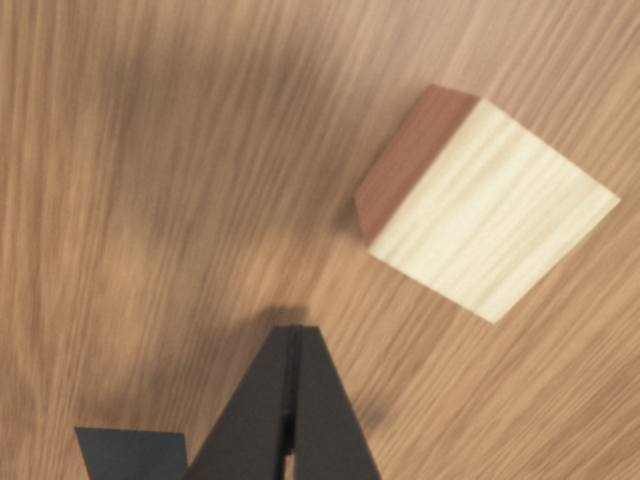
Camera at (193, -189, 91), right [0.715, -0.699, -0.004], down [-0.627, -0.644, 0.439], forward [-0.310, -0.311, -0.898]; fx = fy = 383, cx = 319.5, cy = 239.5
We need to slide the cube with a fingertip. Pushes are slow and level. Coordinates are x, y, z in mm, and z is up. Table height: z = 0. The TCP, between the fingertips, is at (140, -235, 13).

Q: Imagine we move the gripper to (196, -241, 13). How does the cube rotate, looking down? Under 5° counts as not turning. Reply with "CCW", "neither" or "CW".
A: CCW

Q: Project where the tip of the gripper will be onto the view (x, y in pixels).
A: (490, 227)
